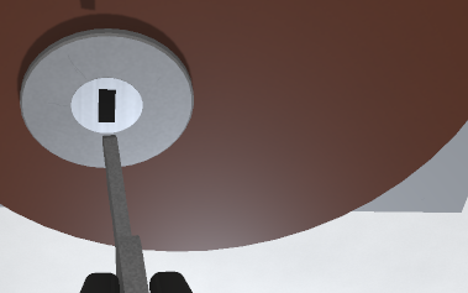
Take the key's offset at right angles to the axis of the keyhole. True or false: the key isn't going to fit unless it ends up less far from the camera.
True
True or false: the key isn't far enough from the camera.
False
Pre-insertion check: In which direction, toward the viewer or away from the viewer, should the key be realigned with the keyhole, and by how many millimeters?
Toward the viewer, 1 mm
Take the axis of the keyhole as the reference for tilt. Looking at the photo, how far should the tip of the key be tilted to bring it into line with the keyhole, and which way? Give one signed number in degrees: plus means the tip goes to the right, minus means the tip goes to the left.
5.2°
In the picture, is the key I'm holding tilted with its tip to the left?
Yes
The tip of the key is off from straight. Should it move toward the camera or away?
away
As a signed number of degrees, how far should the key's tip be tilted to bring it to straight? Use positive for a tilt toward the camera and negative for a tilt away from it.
-4.6°
